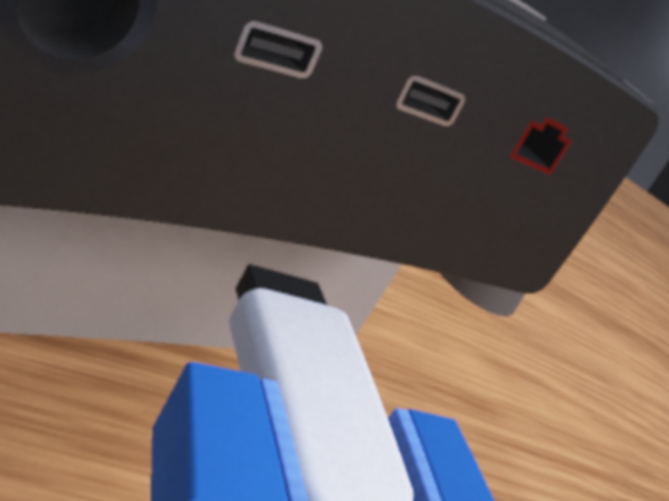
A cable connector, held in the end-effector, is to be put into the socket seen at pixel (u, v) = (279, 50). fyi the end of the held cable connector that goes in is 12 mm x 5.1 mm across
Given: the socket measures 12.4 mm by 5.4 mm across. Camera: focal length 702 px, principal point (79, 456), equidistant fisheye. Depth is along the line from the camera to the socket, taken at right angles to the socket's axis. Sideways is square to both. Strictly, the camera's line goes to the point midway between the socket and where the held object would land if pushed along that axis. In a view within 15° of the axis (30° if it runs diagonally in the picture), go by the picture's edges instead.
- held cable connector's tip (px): (277, 285)
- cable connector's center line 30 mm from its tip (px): (328, 446)
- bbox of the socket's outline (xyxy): [239, 26, 317, 73]
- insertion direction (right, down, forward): [-0.15, -0.80, 0.57]
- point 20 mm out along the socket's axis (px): (331, 104)
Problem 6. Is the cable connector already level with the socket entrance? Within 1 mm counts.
no
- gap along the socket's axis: 30.5 mm
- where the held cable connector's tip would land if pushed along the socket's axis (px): (217, 175)
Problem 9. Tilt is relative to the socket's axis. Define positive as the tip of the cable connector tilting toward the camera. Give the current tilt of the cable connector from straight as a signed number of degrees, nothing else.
-6
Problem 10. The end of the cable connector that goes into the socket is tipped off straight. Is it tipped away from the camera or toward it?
away
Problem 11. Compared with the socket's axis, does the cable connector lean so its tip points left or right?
right
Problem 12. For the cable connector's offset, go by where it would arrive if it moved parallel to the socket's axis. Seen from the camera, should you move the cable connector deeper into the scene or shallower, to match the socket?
Shallower
